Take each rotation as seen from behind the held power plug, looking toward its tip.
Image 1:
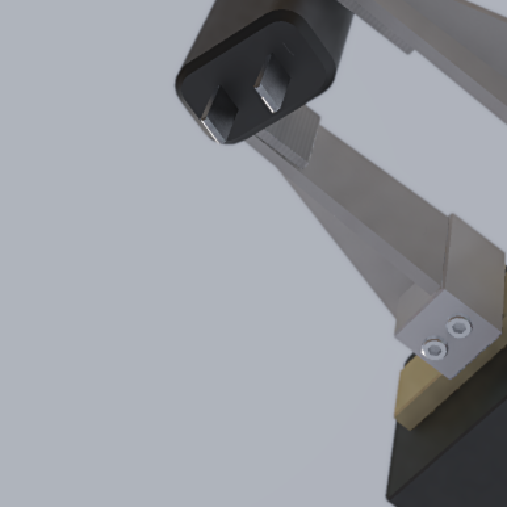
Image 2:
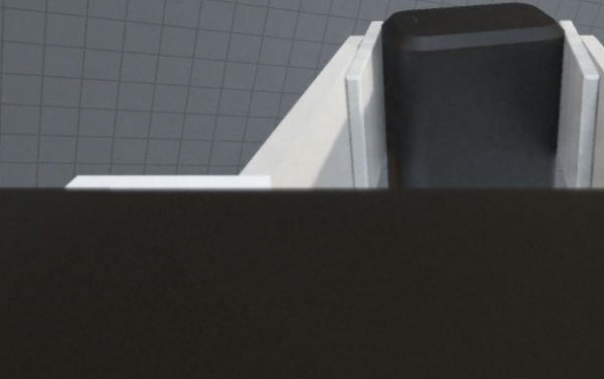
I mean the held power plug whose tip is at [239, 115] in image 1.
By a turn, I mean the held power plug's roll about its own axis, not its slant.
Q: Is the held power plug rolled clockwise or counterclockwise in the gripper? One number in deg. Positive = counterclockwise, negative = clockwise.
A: 16.8
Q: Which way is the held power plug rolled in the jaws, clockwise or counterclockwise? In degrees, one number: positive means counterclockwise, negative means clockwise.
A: 16.8
